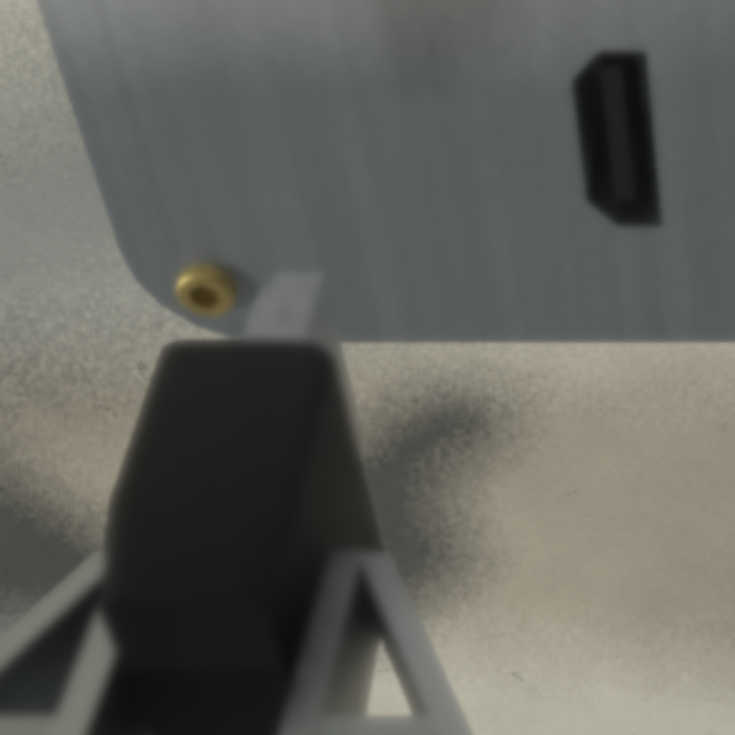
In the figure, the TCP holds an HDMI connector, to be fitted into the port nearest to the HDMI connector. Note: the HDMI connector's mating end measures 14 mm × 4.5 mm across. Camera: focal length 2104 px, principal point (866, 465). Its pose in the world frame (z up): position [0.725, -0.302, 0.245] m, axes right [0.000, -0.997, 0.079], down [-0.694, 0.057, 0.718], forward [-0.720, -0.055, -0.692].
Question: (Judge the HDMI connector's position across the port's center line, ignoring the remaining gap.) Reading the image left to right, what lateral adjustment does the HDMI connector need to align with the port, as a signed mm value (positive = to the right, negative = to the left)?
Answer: +16 mm
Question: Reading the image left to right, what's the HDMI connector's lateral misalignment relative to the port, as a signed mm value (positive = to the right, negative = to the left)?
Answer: -16 mm
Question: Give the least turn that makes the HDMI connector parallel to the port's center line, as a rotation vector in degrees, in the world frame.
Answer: [0, 0, 0]
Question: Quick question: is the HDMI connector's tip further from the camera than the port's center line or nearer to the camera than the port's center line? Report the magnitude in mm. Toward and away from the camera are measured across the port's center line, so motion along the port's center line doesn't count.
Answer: 7 mm further
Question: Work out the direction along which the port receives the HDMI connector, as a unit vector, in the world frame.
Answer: [0.00, -0.08, -1.00]
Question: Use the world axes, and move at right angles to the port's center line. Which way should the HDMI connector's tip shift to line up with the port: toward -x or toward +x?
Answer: +x
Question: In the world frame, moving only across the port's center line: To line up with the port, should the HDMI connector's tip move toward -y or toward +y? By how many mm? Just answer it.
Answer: 18 mm -y
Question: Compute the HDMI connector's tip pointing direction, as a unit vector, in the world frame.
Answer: [0.00, -0.08, -1.00]
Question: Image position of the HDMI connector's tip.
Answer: (308, 356)
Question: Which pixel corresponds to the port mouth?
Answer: (616, 142)
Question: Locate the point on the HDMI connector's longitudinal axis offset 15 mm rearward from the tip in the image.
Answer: (260, 537)
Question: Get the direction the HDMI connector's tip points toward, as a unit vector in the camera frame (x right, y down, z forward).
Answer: [0.00, -0.72, 0.69]
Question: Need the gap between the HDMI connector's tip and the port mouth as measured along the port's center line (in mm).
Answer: 19
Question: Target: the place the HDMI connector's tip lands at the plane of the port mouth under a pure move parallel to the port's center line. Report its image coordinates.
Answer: (360, 163)
